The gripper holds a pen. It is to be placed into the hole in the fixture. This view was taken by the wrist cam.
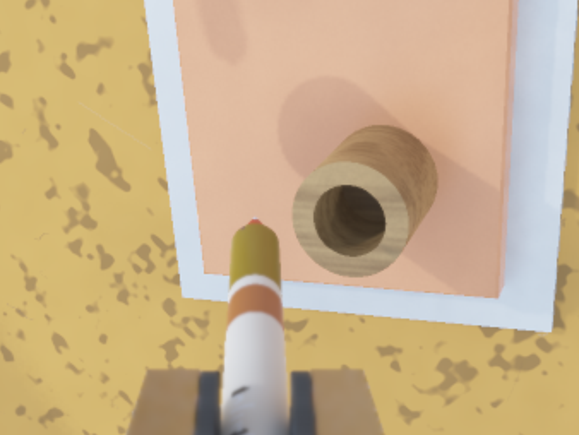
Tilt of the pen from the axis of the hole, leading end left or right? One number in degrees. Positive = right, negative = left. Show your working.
Leading end at [255, 218]
50 mm back along its center line: [255, 335]
If it were straight, that would be at [139, 331]
The difference has a component of 109.1 px right
At about 5.97 px/mm, that's 109.1 / 5.97 = 18.3 mm
Its tail end leans asin(18.3 / 50) = 21° that way, so its leading end points left
So: -21

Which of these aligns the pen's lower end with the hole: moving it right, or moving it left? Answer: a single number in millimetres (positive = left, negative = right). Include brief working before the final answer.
Leading end at [255, 218], hole at [349, 221]
Gap along the axis ≈ 20.1 mm
Pushed straight in, it lands at [289, 185]
Its miss has a component of 61.1 px left
Scale that way ≈ 4.52 px/mm
Offset = 61.1 / 4.52 = 13.5 mm
So: -13.5

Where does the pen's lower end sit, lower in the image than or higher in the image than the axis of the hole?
higher
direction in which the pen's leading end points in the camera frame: [0.00, -0.51, 0.86]
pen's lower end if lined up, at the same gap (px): [319, 258]
